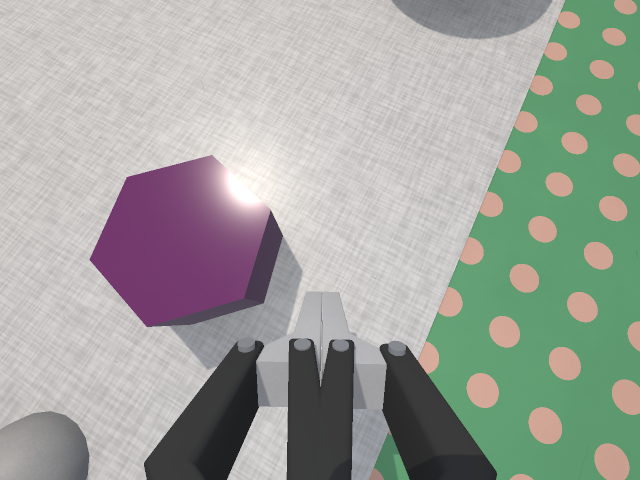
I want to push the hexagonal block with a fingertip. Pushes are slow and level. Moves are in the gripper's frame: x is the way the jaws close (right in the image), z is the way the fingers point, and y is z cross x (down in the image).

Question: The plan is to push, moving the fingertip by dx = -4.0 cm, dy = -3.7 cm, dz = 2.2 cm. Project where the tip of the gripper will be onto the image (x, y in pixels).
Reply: [234, 206]

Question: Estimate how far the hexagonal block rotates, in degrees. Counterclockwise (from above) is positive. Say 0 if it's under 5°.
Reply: 22
